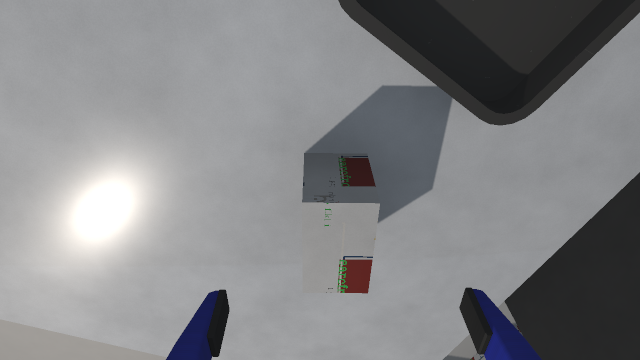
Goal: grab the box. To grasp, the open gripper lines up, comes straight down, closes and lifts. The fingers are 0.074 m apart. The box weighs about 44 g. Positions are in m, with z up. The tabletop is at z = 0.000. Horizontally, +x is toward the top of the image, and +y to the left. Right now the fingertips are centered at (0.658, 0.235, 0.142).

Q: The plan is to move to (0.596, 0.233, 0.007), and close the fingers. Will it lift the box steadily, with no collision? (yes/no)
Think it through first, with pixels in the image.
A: Open fingertips: (280, 205) and (383, 204)
Their height above the table: 0.007 m
Way in: clear.
The fingers overlap it by 0.050 m from their tips.
Width at the pads: 0.042 m
Once gripped, the pads press on it head-on.
Weight: about 44 g
Center of mass: (335, 221), 0.002 m horizontally from the middle of where it's gripped
The pads can hold that.
Answer: yes

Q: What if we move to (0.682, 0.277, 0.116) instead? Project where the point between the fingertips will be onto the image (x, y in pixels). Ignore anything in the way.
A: (219, 191)

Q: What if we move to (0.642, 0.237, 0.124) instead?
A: (335, 289)

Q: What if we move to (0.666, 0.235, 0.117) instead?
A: (341, 226)

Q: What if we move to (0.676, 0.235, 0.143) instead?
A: (348, 258)
